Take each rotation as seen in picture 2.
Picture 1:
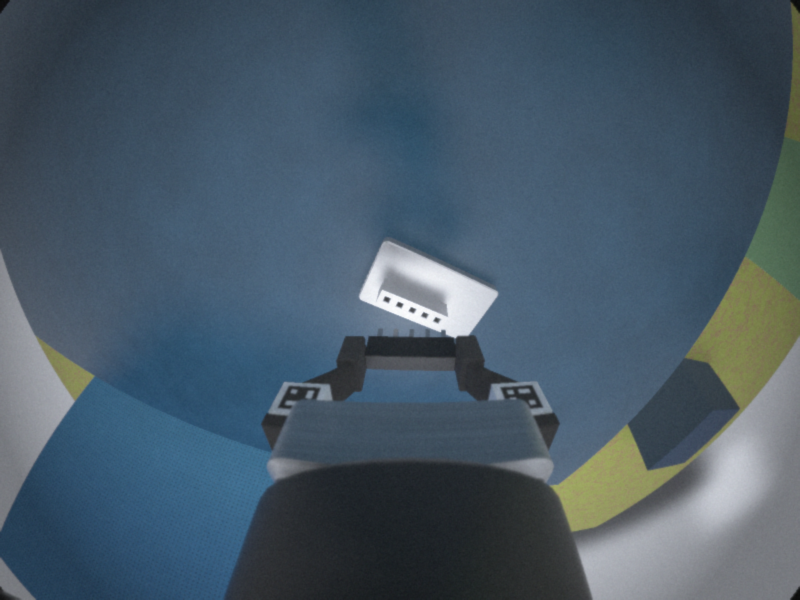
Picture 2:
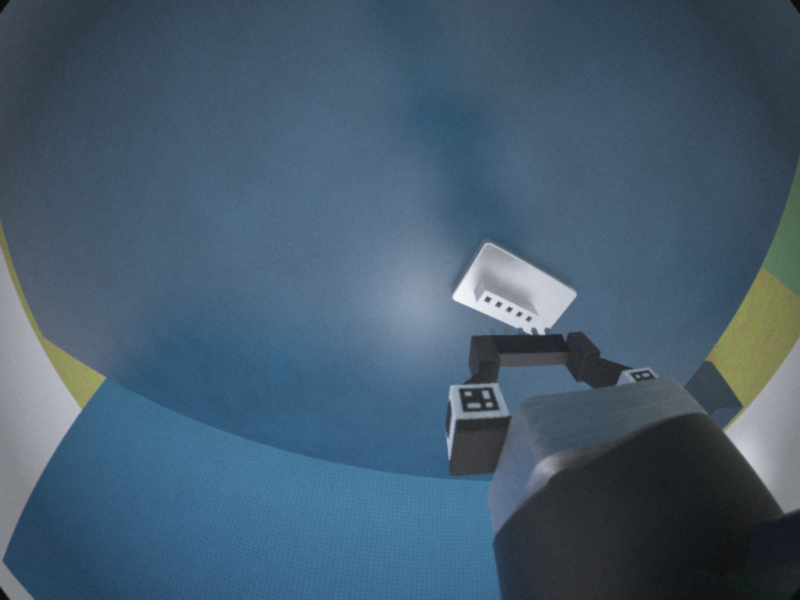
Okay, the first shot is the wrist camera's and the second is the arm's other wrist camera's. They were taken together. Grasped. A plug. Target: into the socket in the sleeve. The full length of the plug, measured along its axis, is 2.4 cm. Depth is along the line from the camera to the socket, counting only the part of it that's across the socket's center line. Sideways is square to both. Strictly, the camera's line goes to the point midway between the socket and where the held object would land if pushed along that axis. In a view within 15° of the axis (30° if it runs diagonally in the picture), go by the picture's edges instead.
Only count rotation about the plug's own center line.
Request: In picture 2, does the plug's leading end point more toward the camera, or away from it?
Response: away

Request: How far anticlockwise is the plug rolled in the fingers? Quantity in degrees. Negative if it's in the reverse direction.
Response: 0
